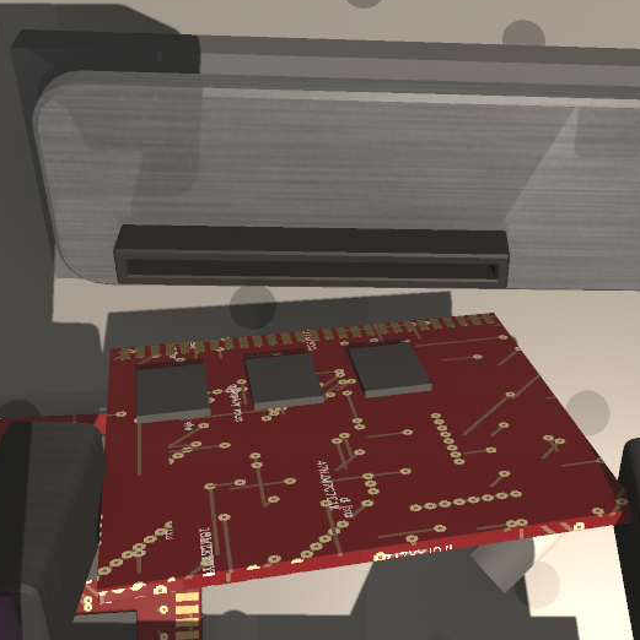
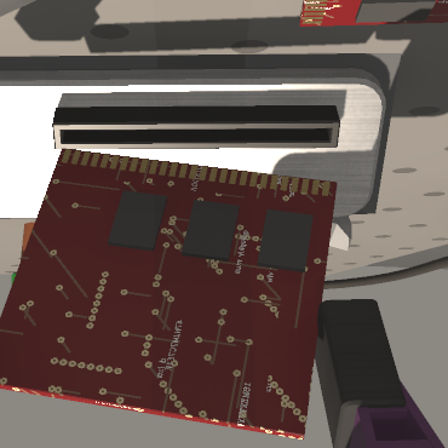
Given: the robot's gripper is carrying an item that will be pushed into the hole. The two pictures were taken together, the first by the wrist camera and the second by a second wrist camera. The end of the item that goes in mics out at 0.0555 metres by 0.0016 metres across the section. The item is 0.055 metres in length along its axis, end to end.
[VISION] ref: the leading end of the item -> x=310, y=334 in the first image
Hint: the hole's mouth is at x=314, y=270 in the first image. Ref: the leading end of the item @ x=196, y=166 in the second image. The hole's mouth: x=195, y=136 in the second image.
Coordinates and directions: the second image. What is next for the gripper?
Swing the item's back end 12° right and 15° towards the camera, pivoting on its leading end. Shift the item 0.1 cm away from the camera. Then push it straight in.
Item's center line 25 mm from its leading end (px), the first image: x=338, y=415
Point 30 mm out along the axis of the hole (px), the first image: x=303, y=403
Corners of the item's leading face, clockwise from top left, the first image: x=116, y=348, x=488, y=312, x=488, y=322, x=117, y=358
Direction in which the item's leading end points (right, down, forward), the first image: [-0.27, -0.35, 0.89]
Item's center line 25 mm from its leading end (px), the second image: x=171, y=266
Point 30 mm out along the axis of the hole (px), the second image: x=198, y=219
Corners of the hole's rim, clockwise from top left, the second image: x=61, y=131, x=331, y=129, x=329, y=141, x=62, y=143
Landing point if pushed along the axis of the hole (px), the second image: x=195, y=130
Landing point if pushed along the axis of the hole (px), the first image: x=315, y=277
